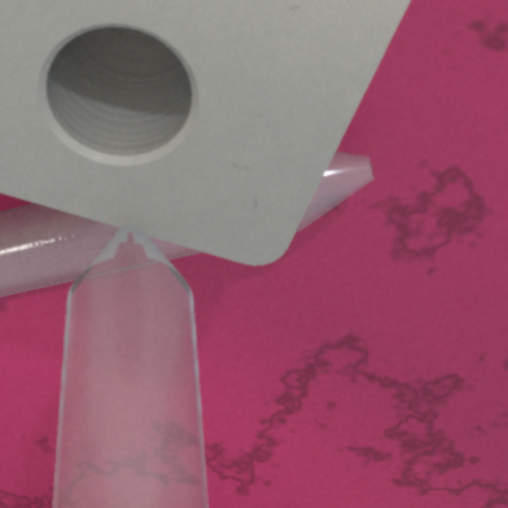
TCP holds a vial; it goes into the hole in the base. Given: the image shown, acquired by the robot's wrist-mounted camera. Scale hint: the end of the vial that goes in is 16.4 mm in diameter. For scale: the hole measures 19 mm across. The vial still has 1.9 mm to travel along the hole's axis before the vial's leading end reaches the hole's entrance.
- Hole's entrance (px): (117, 98)
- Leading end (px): (130, 236)
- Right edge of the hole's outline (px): (190, 113)
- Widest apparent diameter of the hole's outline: 148 px
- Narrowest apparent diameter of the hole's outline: 127 px
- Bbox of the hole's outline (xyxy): [45, 30, 191, 159]
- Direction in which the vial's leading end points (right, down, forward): [0.00, -0.64, 0.77]
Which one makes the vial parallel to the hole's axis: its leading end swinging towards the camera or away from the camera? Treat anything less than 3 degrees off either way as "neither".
neither
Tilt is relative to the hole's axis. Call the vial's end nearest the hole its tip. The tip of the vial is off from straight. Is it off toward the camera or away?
away
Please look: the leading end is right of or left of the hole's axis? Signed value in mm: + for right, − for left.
5
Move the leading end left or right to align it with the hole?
Left
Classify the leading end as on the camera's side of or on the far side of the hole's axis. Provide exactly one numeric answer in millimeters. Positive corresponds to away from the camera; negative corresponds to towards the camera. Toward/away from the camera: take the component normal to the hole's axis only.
20
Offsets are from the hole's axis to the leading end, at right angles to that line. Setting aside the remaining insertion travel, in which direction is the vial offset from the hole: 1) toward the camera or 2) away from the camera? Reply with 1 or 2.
2
